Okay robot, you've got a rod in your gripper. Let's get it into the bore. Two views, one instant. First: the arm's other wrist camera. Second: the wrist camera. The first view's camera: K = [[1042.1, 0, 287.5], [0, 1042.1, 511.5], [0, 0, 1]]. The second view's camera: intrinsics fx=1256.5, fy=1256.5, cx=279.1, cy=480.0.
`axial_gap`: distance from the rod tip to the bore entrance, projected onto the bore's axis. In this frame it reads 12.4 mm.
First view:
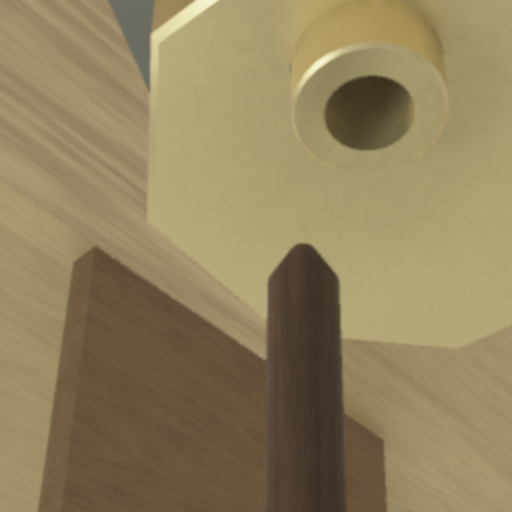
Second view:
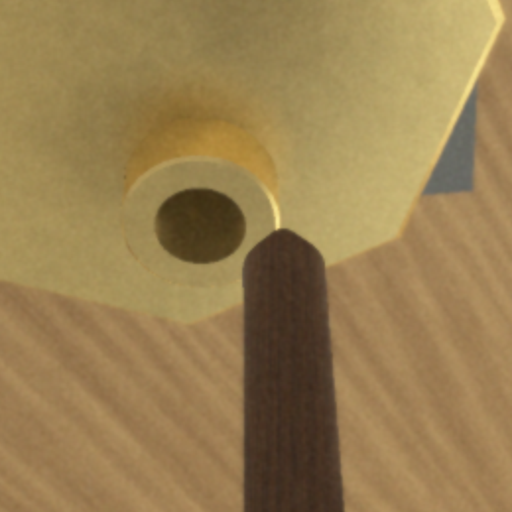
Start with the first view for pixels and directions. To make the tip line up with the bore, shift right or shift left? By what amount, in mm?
right, 7.8 mm
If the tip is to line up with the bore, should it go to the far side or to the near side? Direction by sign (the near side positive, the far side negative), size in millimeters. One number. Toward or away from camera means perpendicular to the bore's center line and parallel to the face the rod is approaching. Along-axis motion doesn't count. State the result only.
8.1
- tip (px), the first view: (303, 252)
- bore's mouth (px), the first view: (369, 114)
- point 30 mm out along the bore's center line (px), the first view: (380, 325)
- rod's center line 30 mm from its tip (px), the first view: (305, 484)
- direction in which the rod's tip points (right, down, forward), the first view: [0.00, -0.88, 0.48]
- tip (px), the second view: (282, 240)
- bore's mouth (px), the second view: (200, 226)
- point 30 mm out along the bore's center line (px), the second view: (194, 418)
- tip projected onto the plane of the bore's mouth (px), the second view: (279, 170)
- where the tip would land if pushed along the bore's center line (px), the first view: (302, 174)
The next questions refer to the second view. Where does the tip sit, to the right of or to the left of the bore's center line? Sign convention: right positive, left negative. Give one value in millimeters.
8.5
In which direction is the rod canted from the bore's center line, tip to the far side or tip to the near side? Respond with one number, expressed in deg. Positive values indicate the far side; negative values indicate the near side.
1
